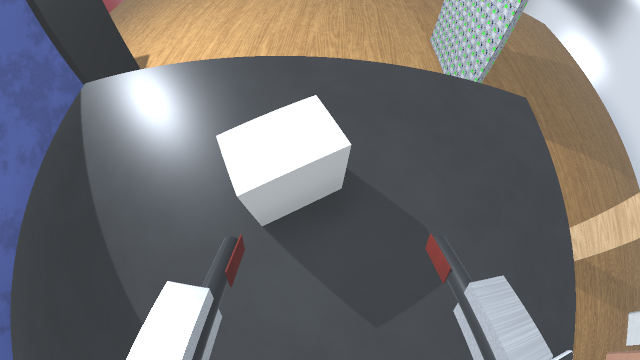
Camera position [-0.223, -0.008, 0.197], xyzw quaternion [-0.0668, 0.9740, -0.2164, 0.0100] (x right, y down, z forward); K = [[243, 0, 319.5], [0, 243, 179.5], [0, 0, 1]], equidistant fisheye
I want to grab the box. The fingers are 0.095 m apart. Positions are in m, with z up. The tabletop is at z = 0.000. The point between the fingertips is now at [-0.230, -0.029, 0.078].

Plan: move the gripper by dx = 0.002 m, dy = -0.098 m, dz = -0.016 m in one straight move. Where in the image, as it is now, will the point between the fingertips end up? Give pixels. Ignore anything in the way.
[347, 111]

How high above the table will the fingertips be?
0.062 m

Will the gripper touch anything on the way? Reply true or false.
true

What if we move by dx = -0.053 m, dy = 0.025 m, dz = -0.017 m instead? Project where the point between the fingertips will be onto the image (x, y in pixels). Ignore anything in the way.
[420, 299]

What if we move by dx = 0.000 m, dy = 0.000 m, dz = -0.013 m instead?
[336, 248]
